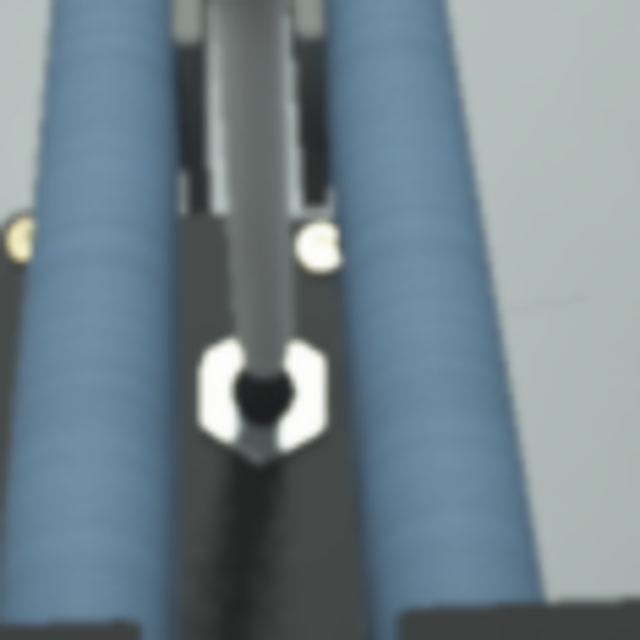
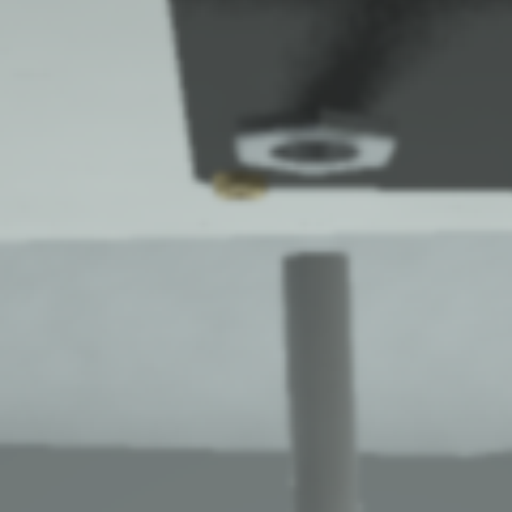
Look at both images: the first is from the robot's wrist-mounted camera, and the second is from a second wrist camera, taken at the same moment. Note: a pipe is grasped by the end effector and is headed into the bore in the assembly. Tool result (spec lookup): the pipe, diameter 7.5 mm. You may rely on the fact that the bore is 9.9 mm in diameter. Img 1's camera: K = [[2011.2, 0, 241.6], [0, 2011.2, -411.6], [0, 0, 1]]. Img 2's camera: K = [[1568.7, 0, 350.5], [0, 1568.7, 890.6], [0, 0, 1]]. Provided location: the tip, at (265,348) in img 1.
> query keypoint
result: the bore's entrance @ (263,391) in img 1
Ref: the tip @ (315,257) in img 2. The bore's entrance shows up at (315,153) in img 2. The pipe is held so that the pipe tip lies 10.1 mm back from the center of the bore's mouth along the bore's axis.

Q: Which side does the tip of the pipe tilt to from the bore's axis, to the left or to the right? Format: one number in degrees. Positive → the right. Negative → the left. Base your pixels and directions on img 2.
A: -2
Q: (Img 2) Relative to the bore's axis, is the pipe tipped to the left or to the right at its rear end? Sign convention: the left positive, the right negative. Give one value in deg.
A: -2
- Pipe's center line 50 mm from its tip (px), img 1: (256,165)
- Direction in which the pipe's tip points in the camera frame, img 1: [0.03, 0.69, 0.73]
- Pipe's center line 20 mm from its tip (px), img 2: (323,450)
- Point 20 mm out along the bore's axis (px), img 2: (315,352)
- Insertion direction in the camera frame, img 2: [0.00, -0.98, -0.21]
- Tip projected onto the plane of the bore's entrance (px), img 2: (314,156)
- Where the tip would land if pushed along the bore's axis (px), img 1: (263,379)
